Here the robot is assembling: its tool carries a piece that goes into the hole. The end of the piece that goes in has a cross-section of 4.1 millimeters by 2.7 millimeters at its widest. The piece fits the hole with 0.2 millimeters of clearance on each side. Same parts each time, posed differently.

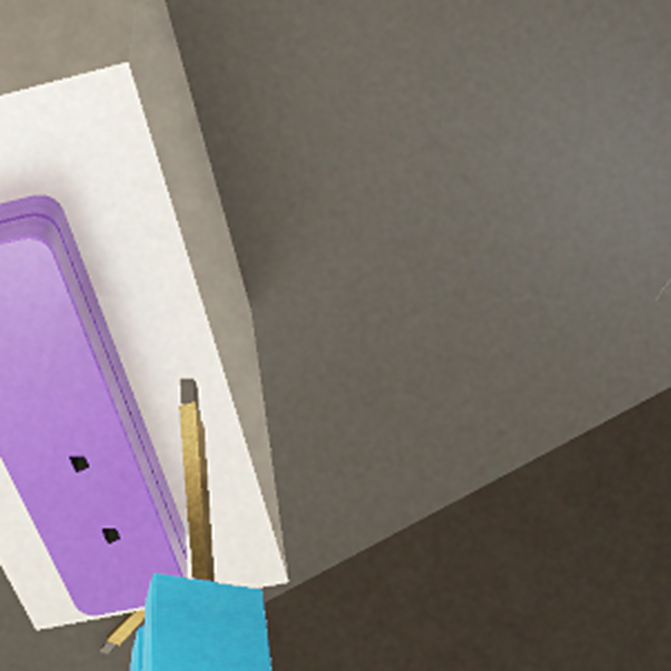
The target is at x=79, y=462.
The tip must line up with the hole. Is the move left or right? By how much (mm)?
20 mm left
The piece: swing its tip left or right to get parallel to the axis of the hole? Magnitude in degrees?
2 degrees right
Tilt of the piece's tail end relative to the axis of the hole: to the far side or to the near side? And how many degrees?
3 degrees to the far side
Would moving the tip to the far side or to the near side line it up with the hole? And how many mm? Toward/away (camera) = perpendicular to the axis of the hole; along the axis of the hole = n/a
21 mm to the far side
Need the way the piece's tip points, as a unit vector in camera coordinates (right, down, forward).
[-0.05, -0.56, 0.83]

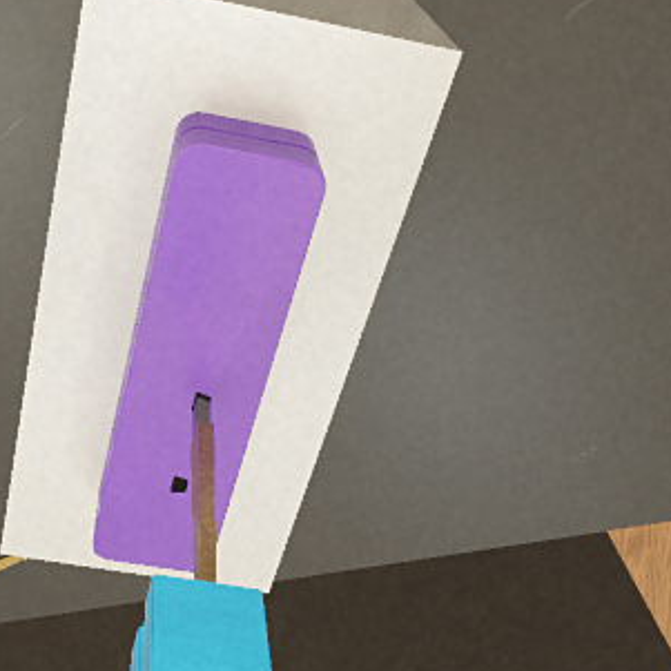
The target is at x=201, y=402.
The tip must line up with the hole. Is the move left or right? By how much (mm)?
0 mm
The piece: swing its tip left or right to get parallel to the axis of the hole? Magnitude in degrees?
0 degrees
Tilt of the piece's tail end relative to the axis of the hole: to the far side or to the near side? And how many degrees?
0 degrees
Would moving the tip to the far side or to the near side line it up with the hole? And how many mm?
0 mm
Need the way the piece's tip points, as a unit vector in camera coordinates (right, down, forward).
[0.00, -0.48, 0.88]

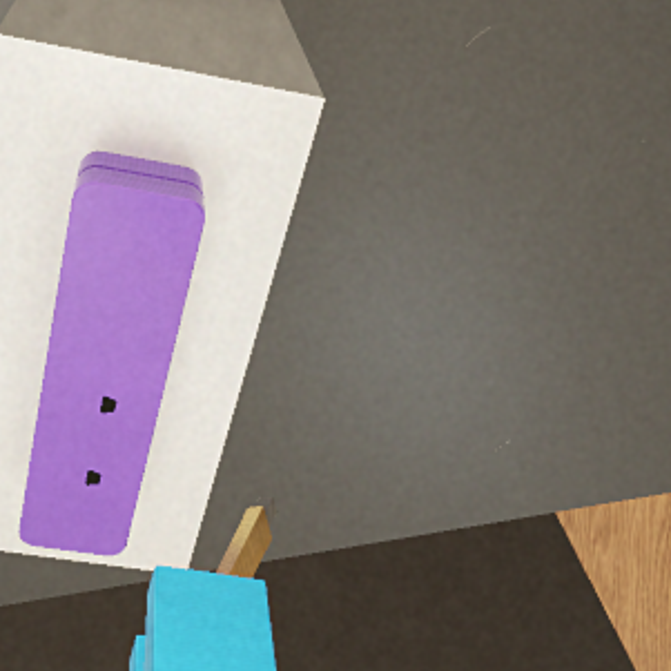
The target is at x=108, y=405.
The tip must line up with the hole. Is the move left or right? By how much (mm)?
31 mm left
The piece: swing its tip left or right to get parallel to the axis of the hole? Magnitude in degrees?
17 degrees left
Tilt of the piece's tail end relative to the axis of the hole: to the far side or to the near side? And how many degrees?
22 degrees to the near side
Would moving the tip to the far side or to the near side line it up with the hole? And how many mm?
5 mm to the near side
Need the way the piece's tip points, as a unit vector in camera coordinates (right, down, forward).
[0.28, -0.12, 0.95]

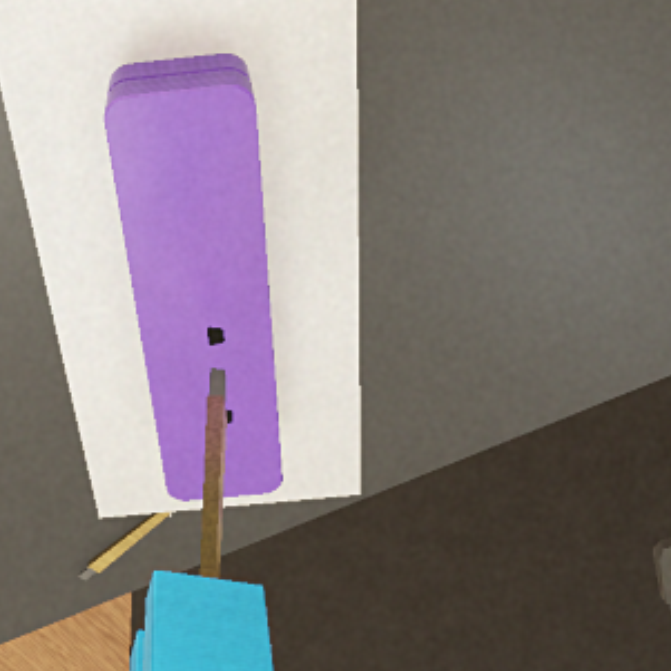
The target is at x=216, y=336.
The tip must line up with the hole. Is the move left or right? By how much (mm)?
0 mm
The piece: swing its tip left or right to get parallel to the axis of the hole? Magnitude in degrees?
5 degrees left
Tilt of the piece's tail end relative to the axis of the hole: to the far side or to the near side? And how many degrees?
4 degrees to the far side
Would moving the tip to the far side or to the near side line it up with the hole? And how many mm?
0 mm
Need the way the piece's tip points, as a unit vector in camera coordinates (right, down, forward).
[0.06, -0.59, 0.80]
